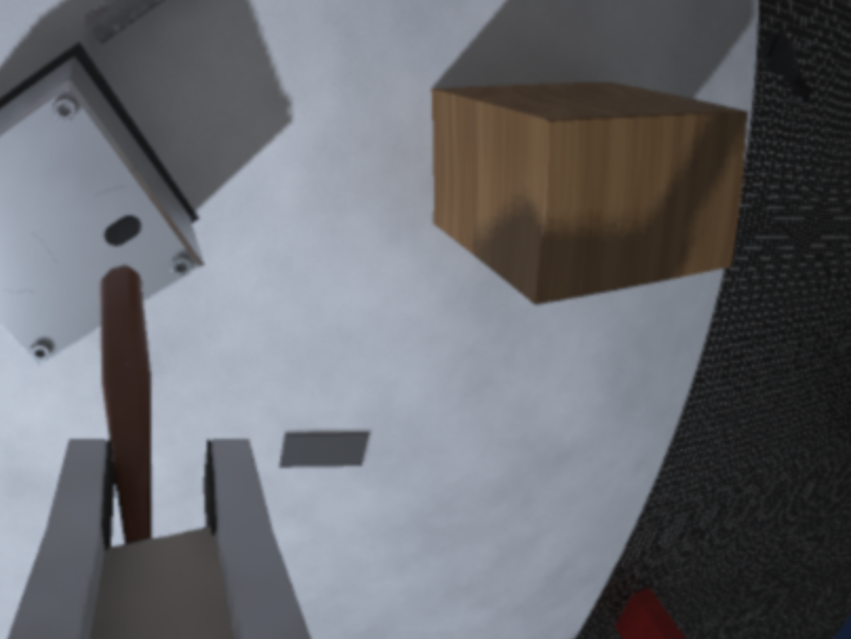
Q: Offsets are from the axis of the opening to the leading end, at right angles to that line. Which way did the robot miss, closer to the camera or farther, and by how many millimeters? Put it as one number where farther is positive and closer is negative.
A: -2 mm
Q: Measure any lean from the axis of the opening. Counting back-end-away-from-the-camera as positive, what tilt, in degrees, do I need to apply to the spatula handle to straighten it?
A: -8 degrees
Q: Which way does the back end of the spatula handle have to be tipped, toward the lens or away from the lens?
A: Toward the lens
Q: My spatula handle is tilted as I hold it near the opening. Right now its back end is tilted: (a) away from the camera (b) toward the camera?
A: a
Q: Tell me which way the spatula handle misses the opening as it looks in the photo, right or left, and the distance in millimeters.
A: Left, 2 millimeters
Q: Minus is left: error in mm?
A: -2 mm
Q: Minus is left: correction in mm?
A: 2 mm
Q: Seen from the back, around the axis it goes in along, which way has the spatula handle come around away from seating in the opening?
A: Clockwise
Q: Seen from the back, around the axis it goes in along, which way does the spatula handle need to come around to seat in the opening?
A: Counterclockwise
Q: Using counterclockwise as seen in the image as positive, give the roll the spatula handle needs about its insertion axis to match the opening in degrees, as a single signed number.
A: 17
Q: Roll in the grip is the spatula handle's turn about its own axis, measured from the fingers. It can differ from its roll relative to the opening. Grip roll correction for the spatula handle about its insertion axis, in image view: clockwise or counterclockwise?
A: clockwise
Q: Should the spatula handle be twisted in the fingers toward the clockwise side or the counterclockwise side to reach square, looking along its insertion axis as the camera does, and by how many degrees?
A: the clockwise side, 16 degrees
